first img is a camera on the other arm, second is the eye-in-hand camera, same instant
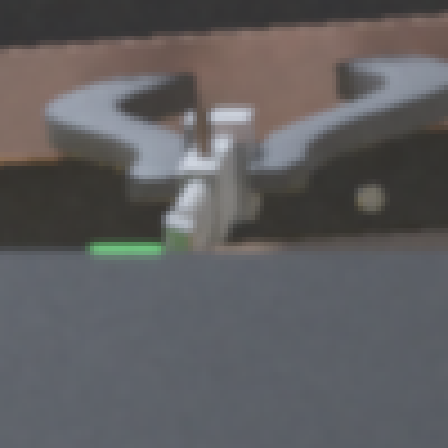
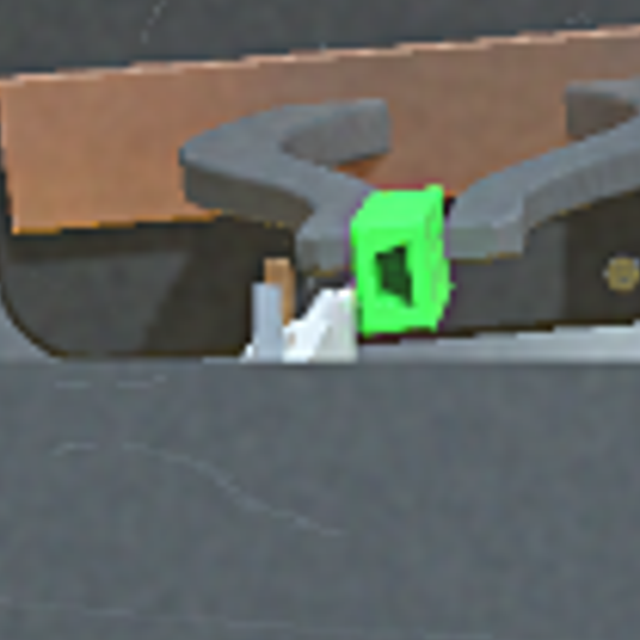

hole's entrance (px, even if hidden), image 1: [129, 296]
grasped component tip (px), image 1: [178, 247]
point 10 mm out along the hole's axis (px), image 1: [142, 276]
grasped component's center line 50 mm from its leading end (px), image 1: [214, 179]
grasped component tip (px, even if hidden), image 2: [338, 319]
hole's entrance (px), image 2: [392, 278]
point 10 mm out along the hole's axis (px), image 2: [382, 296]
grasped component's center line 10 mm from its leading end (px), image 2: [325, 342]
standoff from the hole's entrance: 22.9 mm
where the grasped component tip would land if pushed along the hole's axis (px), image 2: [365, 275]
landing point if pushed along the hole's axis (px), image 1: [154, 292]

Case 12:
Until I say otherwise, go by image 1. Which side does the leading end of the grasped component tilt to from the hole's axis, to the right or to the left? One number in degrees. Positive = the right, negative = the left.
0

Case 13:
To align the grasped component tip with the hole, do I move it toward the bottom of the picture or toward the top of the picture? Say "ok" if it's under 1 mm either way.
ok

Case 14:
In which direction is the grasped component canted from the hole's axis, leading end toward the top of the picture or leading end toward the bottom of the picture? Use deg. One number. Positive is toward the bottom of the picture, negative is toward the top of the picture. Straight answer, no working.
0

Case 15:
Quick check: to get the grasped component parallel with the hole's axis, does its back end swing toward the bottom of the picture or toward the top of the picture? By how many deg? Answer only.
0°
